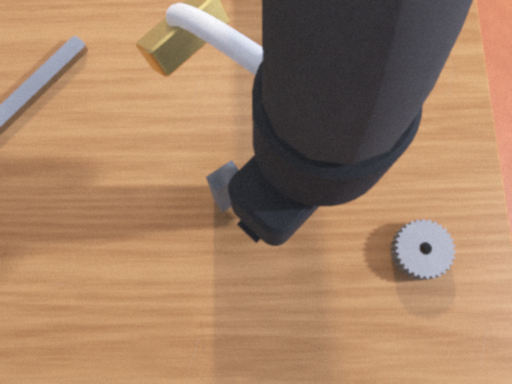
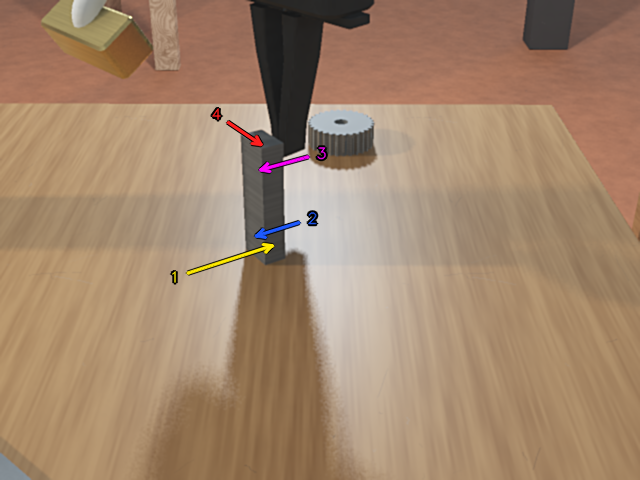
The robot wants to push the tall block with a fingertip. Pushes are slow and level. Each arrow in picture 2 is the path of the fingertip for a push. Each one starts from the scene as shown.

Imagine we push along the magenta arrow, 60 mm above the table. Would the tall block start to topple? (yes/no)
yes

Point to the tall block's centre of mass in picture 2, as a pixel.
(263, 198)

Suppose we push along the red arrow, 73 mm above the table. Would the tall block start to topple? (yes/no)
yes
